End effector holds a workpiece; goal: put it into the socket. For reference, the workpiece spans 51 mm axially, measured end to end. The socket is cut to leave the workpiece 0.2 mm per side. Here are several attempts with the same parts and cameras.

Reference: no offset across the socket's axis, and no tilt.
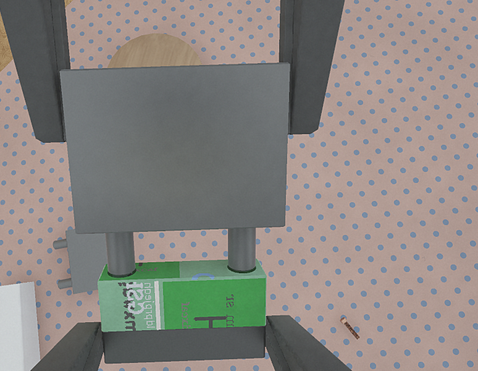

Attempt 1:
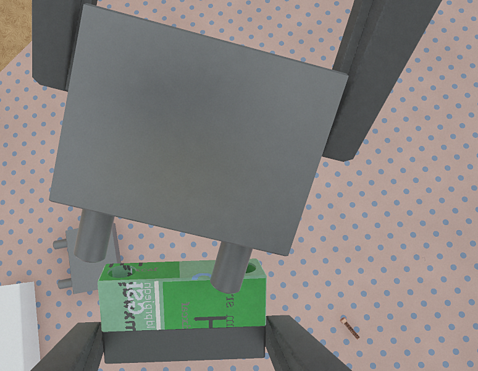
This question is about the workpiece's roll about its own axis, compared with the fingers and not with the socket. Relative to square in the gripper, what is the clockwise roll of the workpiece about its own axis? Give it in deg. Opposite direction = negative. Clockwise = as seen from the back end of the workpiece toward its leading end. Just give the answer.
0
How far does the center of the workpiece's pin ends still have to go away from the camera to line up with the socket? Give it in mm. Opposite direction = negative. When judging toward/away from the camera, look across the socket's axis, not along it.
+12
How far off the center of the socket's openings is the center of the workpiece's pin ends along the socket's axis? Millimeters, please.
5 mm

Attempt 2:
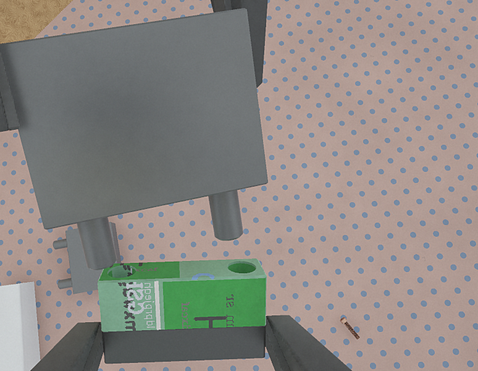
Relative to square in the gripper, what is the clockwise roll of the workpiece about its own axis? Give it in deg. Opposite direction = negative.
+20
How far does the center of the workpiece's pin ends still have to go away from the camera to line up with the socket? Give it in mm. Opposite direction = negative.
+6
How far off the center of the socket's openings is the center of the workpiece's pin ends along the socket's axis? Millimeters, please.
8 mm

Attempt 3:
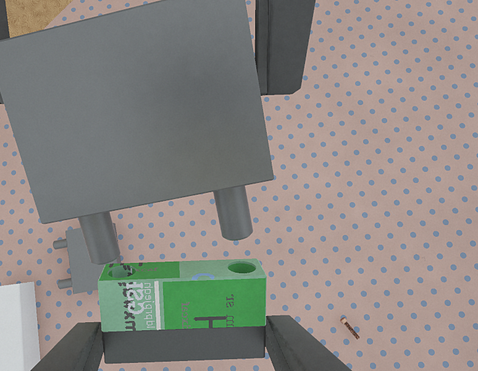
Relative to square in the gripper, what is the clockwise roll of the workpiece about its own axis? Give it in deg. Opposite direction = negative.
0
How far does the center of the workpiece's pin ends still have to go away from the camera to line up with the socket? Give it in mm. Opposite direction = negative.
+9
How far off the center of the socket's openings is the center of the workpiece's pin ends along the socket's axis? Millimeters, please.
10 mm

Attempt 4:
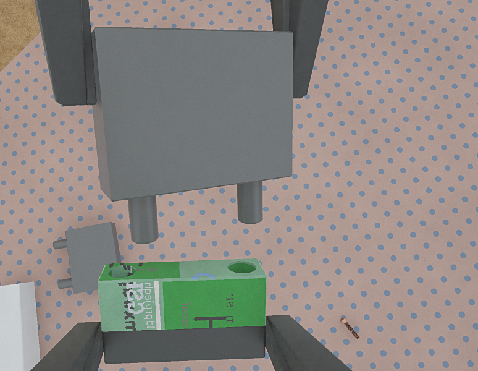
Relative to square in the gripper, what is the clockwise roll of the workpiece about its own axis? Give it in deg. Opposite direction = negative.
0
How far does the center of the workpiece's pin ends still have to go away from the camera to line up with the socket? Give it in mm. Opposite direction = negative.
-6
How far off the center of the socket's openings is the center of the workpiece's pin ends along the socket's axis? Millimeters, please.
9 mm

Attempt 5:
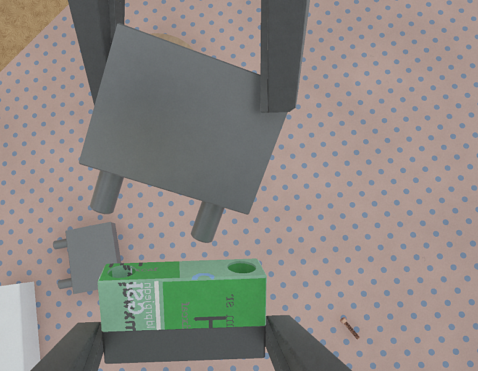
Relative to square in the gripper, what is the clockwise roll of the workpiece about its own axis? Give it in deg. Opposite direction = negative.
-27
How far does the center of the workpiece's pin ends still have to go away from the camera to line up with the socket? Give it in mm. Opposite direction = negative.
-17
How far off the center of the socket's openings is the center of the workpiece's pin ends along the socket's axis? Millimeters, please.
7 mm

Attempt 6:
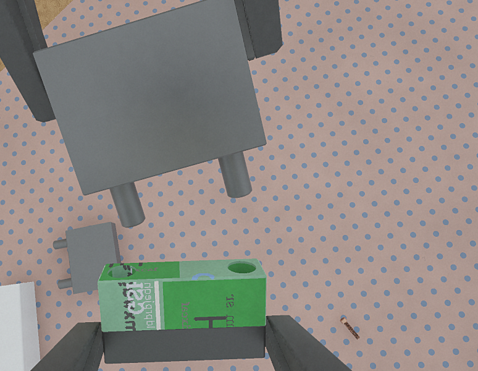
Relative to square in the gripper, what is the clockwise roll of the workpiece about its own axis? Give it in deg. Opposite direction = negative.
-11
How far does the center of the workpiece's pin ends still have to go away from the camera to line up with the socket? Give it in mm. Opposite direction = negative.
-12
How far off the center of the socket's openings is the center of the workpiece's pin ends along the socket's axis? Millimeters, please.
13 mm
